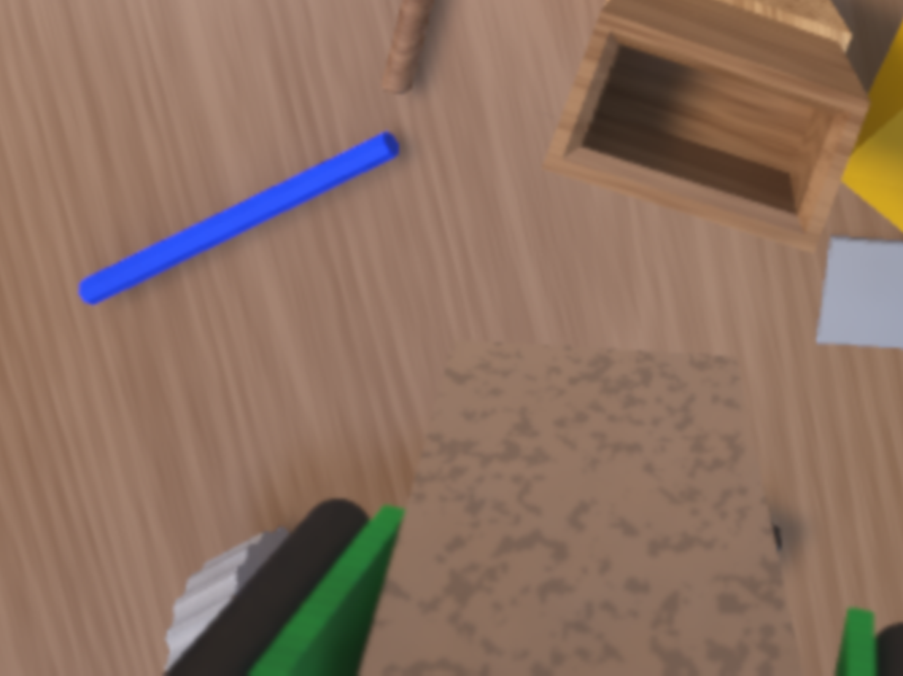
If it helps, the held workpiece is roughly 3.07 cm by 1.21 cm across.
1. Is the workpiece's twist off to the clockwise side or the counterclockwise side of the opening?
counterclockwise
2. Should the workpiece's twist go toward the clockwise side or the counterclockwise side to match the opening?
clockwise
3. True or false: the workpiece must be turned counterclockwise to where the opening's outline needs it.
False
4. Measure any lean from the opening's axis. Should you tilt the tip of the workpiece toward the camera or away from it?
away
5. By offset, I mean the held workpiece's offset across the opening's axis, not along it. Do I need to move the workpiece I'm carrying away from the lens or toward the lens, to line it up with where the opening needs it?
I need to move it toward the lens.
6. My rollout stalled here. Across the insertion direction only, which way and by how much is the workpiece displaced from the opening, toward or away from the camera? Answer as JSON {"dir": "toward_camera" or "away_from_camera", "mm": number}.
{"dir": "away_from_camera", "mm": 18.4}
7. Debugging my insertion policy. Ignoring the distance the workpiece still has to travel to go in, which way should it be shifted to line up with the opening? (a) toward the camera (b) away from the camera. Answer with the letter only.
a
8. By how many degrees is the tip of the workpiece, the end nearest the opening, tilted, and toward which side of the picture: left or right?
7° to the left
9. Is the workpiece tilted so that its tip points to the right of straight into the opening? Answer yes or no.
no
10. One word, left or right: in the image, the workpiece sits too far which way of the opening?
left
